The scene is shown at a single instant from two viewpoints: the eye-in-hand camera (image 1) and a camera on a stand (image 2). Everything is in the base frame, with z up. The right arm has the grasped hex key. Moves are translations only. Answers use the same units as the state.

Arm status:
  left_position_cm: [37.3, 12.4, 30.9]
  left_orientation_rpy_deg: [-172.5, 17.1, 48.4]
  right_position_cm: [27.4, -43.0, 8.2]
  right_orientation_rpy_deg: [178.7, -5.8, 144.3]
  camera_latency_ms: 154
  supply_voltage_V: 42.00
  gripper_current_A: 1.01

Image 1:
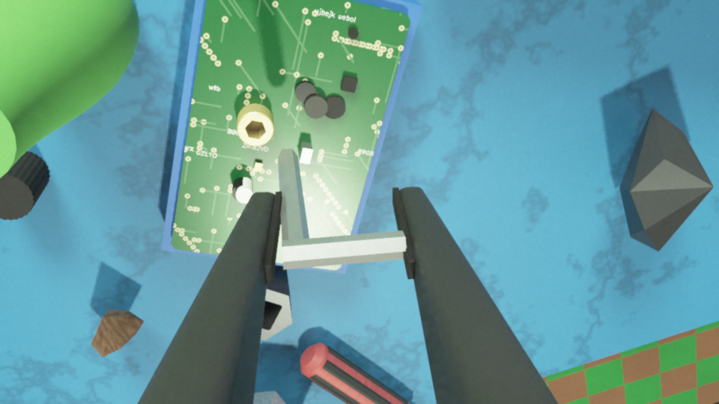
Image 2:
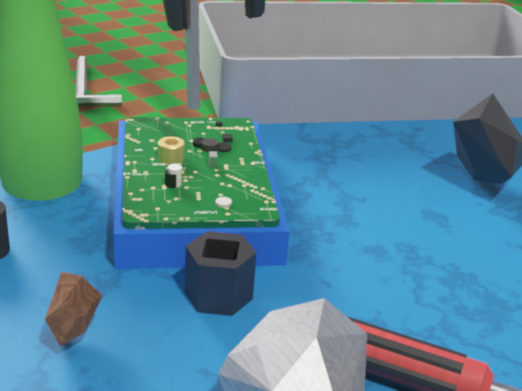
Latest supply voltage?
42.00 V
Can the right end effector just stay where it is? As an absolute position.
[27.4, -43.0, 8.2]
